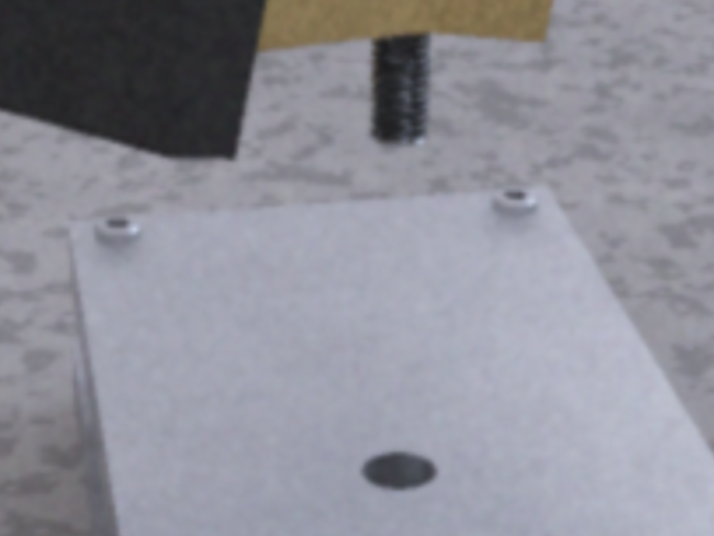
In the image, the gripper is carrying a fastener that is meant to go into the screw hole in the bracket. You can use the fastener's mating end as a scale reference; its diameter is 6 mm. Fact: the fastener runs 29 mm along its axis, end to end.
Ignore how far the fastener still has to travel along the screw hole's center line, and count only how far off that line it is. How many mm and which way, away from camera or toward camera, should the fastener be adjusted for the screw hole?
6.5 mm toward the camera.
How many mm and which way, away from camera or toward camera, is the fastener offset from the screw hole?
6.5 mm away from the camera.
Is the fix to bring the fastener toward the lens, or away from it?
Toward the lens, 6.5 mm.
